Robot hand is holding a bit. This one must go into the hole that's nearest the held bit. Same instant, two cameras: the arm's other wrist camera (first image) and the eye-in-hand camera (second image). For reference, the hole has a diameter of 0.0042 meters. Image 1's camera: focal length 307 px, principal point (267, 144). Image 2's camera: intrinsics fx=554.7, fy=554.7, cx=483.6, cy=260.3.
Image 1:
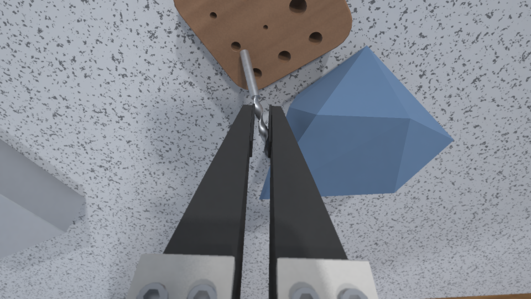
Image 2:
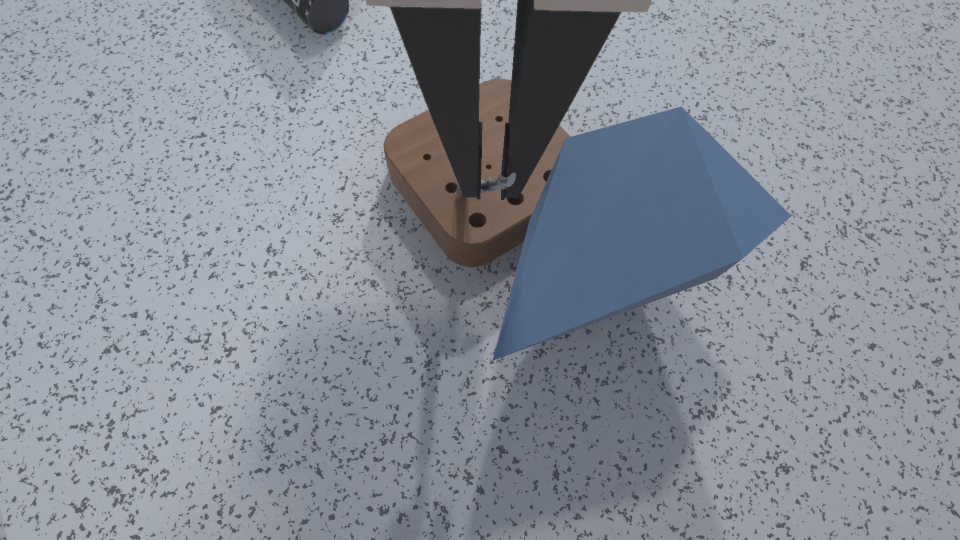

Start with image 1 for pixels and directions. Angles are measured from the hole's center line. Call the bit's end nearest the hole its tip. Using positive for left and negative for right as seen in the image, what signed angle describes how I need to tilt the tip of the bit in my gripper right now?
-20°

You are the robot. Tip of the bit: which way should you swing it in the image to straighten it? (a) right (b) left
a

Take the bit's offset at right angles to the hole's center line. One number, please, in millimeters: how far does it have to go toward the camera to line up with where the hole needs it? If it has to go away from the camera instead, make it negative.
+1.0 mm

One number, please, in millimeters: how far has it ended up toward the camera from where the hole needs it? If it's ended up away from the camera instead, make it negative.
-1.0 mm

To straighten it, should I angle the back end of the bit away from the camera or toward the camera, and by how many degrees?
Toward the camera, 28 degrees

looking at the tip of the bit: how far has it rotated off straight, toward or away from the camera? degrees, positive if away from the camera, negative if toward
-28°

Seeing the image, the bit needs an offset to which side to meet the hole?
The left

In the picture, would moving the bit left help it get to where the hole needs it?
Yes

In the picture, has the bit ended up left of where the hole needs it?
No
